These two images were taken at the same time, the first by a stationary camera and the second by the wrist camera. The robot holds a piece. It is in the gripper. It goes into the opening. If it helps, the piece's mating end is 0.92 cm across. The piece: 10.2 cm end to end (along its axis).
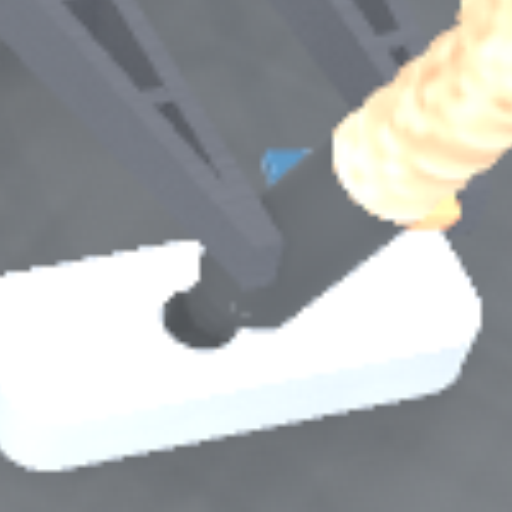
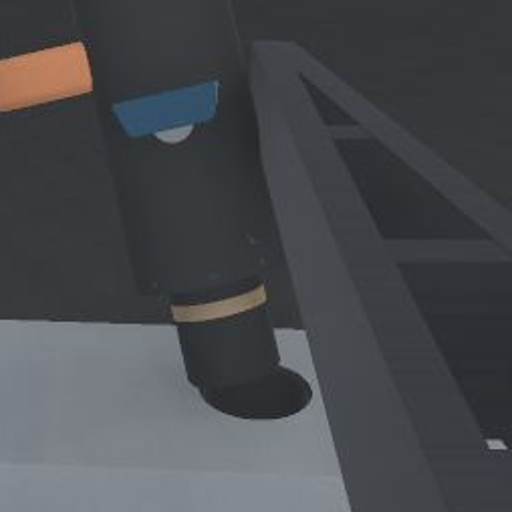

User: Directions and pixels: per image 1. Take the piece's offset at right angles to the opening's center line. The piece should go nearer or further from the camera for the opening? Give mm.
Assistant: Nearer, 1.3 mm.

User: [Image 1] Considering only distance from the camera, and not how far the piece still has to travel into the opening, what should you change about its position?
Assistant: Move it closer to the camera

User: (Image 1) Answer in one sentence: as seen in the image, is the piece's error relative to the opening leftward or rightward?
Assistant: Its error is rightward.

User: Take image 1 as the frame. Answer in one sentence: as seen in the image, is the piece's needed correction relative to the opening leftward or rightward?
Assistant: Its needed correction is leftward.

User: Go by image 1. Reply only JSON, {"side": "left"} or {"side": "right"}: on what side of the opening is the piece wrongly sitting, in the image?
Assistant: {"side": "right"}

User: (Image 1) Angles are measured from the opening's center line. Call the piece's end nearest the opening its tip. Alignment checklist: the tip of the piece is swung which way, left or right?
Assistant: left

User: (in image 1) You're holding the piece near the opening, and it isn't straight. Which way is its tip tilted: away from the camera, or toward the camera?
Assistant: away

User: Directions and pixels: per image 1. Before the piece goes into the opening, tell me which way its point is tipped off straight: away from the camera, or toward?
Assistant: Away
